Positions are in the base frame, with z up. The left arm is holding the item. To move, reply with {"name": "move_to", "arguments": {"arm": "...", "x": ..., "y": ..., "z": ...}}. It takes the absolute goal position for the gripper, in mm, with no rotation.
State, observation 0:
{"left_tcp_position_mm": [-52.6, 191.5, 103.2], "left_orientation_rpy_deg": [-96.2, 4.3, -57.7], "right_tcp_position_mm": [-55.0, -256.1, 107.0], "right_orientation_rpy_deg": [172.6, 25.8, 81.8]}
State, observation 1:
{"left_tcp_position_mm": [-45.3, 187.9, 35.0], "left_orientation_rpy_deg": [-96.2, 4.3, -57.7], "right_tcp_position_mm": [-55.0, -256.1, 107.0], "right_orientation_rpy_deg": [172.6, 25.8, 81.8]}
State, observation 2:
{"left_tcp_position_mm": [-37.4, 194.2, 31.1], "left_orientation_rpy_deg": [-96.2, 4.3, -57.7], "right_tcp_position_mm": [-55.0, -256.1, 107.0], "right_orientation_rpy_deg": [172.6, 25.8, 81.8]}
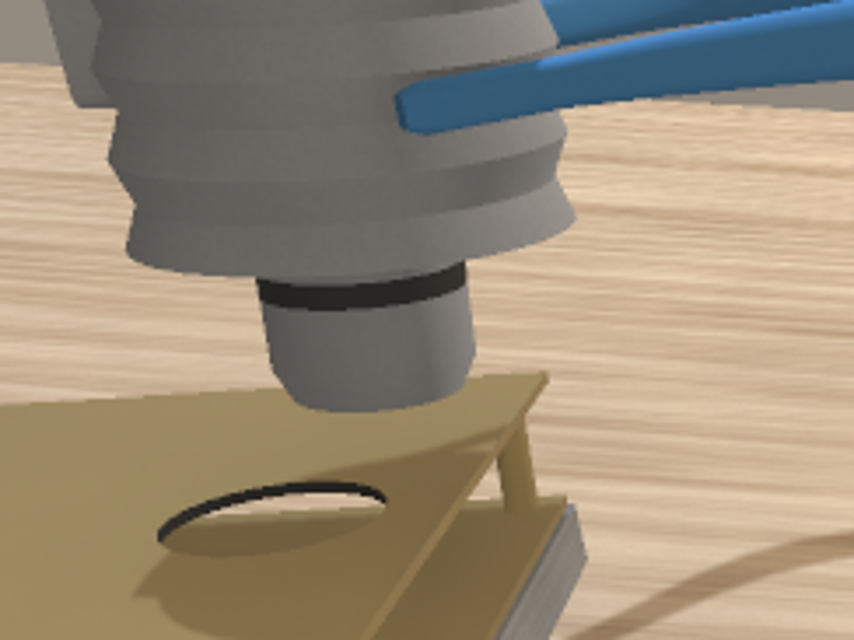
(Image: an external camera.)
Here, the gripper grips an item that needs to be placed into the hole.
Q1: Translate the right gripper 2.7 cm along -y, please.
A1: {"name": "move_to", "arguments": {"arm": "right", "x": -55.0, "y": -283.1, "z": 107.0}}
